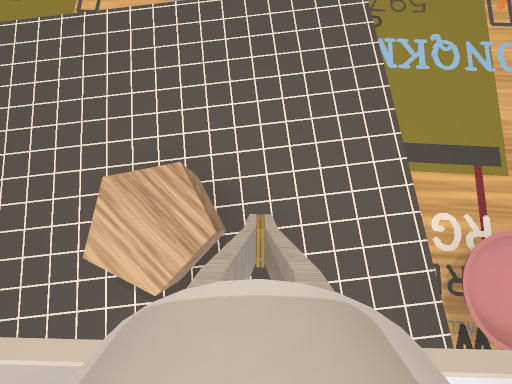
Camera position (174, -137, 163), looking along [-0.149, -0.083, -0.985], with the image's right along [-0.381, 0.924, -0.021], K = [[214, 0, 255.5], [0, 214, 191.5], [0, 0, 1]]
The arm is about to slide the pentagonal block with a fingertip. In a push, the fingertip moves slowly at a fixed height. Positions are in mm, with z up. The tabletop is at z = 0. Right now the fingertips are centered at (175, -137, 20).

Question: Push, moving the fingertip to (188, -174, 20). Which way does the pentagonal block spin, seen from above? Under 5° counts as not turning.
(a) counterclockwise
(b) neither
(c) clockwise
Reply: b

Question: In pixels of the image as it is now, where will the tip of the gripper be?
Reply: (200, 226)

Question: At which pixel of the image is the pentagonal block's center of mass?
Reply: (161, 223)

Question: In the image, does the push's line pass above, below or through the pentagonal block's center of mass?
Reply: Through it

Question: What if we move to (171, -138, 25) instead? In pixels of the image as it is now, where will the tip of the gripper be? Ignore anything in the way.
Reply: (261, 224)

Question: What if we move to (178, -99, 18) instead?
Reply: (312, 257)
